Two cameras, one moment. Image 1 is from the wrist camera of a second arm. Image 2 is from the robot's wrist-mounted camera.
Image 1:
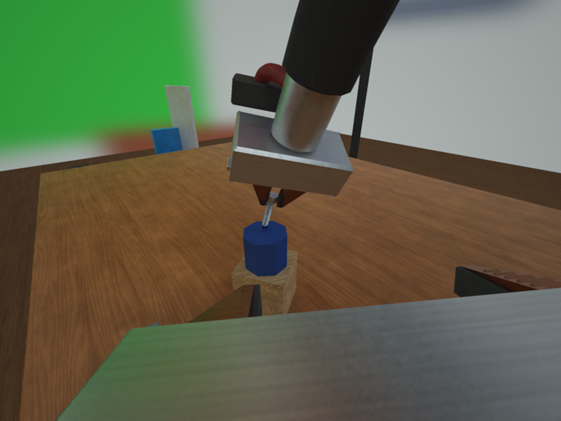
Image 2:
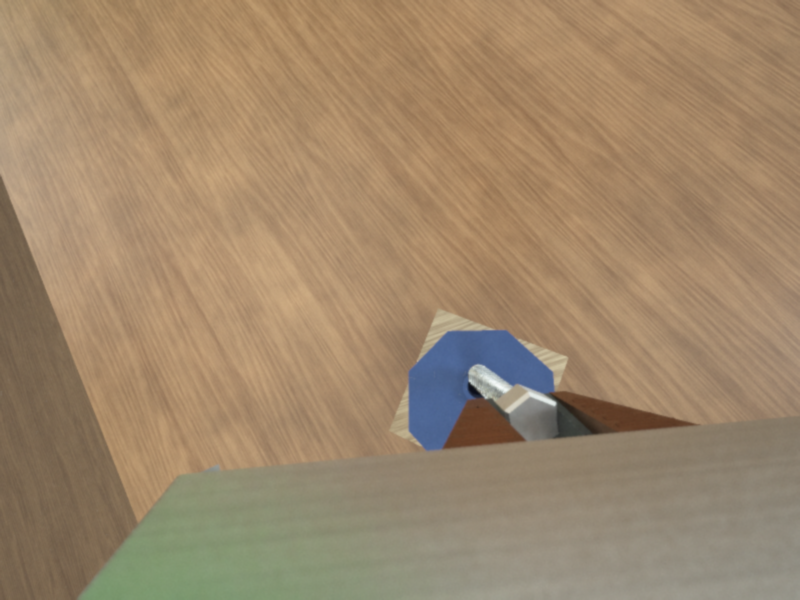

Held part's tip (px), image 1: [264, 223]
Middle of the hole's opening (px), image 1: [264, 227]
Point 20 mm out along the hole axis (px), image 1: [264, 214]
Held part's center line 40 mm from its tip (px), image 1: [271, 199]
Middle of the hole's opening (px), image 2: [478, 387]
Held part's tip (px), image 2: [478, 375]
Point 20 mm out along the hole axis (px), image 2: [480, 389]
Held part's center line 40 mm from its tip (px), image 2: [521, 412]
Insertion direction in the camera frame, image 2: [0.18, 0.20, 0.96]
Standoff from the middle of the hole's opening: 3 mm
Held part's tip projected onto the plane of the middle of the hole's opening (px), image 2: [478, 375]
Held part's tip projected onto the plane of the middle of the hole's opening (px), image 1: [264, 226]
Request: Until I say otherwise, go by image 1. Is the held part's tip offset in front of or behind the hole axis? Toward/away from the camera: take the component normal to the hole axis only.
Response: Behind
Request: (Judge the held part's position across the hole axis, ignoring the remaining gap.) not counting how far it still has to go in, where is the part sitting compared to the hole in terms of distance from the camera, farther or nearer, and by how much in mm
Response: farther, 4 mm
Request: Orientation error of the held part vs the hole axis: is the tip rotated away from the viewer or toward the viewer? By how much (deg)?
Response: Away, 13°
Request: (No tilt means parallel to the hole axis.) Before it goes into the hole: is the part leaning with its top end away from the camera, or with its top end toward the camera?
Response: toward
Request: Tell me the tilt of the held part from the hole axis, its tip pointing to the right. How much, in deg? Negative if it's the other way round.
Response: -13
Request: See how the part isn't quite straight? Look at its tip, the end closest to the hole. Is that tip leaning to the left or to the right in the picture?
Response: Left
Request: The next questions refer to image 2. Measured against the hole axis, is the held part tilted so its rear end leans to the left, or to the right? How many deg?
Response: Right, 13°
